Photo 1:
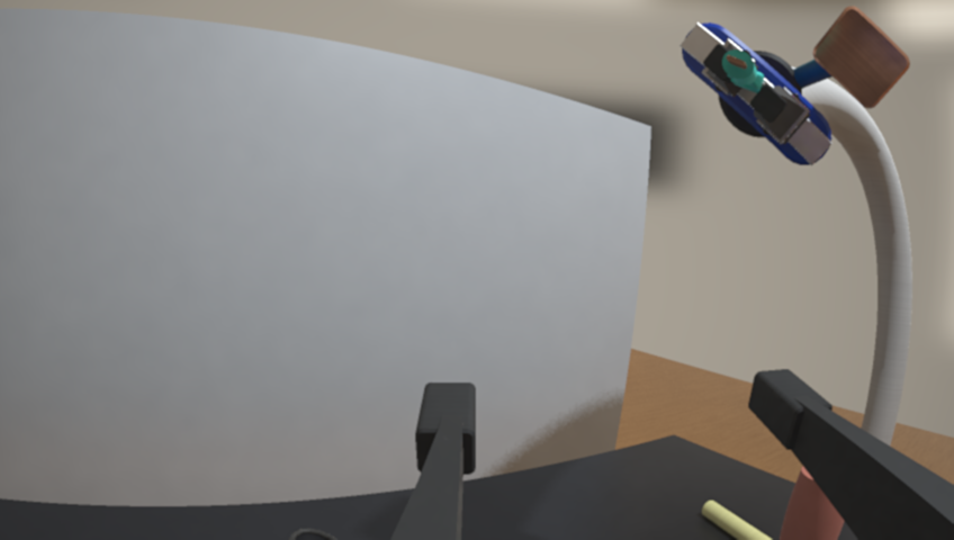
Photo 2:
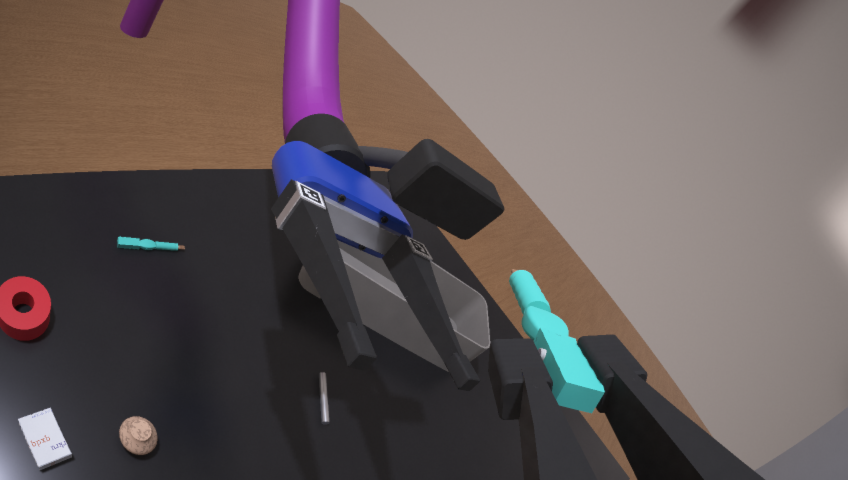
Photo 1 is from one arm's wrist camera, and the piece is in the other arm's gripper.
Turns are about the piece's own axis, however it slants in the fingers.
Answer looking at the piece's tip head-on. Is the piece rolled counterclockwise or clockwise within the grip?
Counterclockwise
